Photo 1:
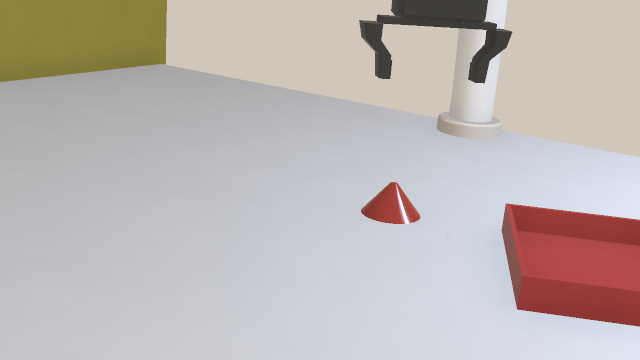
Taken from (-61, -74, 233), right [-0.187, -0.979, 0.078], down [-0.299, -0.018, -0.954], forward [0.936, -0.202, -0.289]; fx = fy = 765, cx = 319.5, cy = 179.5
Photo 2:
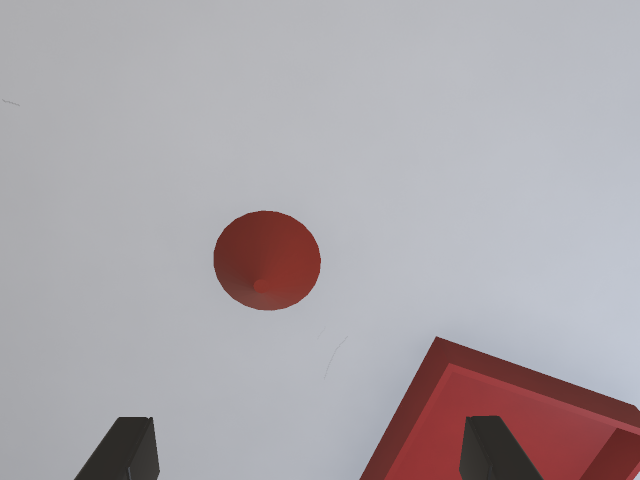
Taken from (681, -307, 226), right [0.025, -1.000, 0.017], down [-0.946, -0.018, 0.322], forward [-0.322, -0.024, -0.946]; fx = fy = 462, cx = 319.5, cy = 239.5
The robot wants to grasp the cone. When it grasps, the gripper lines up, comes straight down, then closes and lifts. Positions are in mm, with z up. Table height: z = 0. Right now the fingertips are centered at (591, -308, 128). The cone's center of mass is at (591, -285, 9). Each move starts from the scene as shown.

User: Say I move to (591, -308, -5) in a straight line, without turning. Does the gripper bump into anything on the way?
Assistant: Yes.

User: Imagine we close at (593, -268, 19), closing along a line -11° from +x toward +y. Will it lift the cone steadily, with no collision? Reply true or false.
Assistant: false
